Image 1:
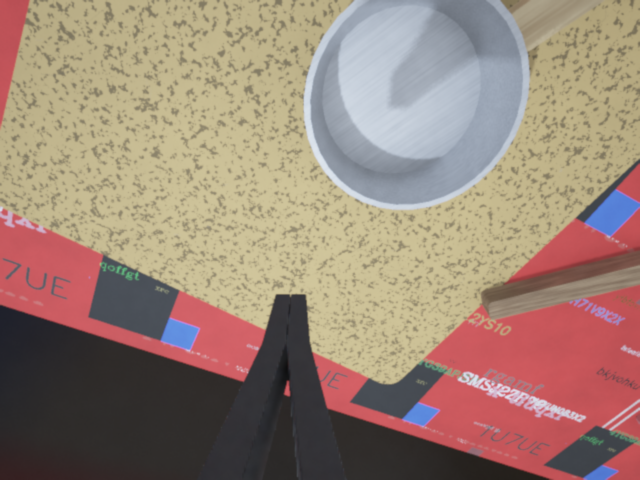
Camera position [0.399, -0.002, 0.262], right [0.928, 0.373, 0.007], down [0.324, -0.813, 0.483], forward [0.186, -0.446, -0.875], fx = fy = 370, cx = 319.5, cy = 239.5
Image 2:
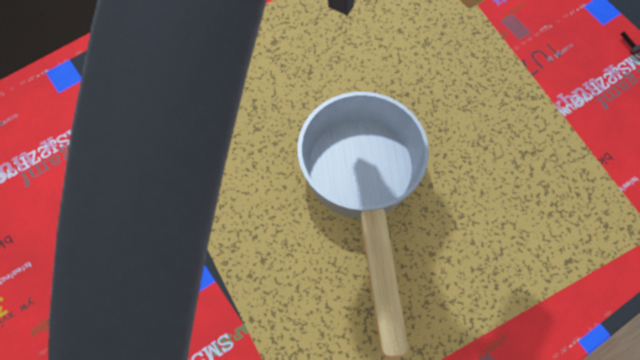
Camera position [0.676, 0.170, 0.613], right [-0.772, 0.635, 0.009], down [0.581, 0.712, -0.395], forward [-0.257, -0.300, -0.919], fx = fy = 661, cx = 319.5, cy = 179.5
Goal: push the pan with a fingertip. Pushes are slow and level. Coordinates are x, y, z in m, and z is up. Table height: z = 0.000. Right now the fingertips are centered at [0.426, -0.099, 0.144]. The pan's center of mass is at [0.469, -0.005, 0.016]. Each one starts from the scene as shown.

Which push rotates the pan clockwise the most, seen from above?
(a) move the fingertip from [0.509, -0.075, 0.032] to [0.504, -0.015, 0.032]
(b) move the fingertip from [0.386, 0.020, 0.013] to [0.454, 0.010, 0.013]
(b)
